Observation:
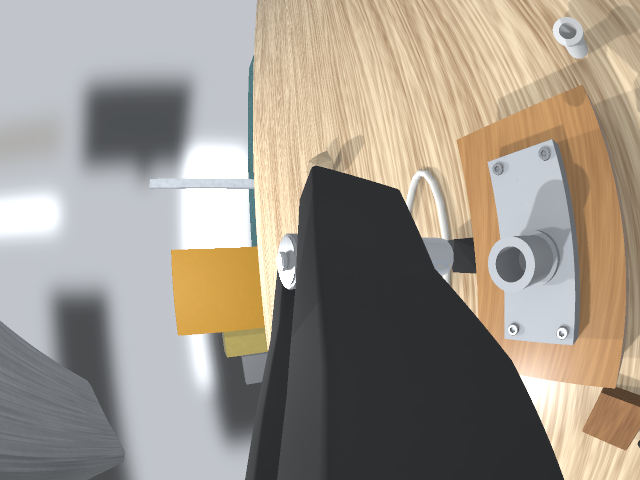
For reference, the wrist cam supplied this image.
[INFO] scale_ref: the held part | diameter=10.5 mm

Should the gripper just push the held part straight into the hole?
No. Swing the held part's back end 2° toward the bottom of the picture and 2° to the far side, pivoting on its tip. Shift the held part 6.0 mm toward the bottom of the picture and 3.2 mm to the near side. Then push it straight in.

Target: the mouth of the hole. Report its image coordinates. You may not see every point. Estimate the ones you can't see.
[510, 264]

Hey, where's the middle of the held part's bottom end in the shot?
[439, 257]

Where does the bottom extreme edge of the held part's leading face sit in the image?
[441, 275]

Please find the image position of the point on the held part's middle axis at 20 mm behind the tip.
[385, 259]

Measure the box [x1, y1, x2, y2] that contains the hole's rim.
[495, 246, 526, 282]

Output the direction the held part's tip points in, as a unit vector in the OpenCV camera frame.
[0.89, 0.01, 0.46]

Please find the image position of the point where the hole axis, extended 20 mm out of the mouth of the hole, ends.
[484, 270]

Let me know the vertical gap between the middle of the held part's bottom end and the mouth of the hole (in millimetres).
37.7

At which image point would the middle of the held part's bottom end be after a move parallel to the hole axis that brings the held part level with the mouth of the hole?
[501, 249]
